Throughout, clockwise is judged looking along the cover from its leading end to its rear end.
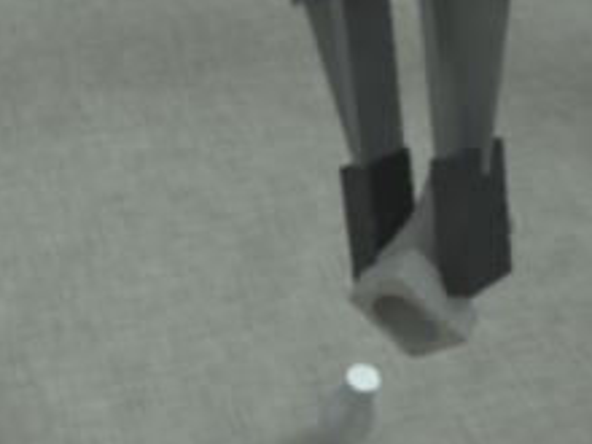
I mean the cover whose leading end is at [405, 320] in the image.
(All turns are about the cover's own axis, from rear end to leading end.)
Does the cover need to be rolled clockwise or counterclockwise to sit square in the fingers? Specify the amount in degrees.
Clockwise, 24°
